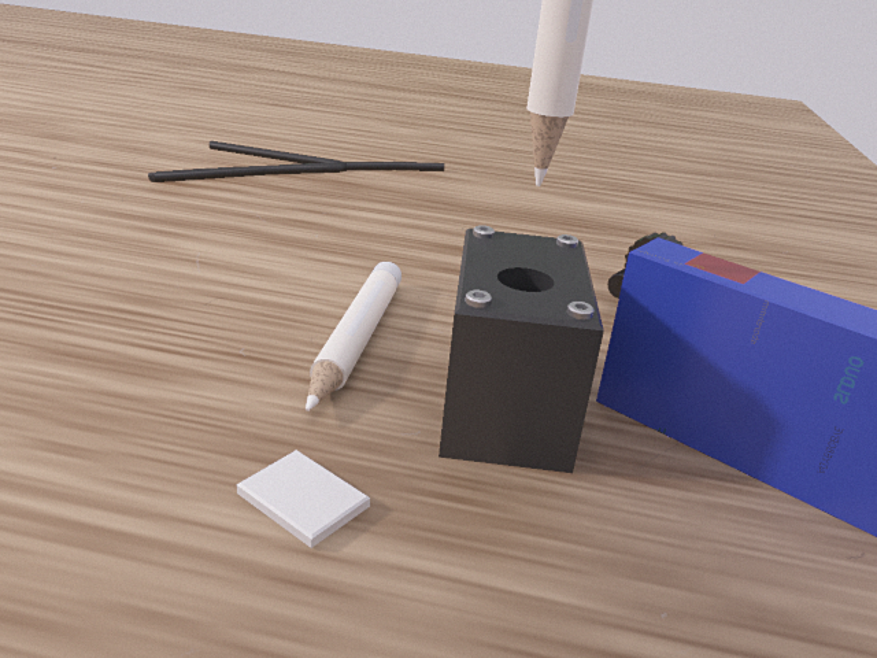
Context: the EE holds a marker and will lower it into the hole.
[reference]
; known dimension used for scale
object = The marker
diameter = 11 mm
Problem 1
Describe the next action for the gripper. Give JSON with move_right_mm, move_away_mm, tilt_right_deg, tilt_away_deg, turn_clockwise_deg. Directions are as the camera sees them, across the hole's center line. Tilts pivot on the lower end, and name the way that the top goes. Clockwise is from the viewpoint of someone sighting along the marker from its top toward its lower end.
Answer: {"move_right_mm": 0.5, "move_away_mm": -0.1, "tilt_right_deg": 0, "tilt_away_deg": 1, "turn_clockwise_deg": 0}
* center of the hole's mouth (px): [525, 279]
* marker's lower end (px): [538, 185]
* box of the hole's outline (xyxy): [497, 267, 554, 291]
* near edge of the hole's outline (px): [523, 291]
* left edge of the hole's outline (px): [497, 275]
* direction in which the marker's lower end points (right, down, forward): [-0.09, 0.87, 0.49]
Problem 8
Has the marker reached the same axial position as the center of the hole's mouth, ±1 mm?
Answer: no
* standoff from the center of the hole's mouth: 26 mm
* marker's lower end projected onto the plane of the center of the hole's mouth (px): [523, 278]
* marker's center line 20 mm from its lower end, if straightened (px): [551, 103]
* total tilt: 1 deg
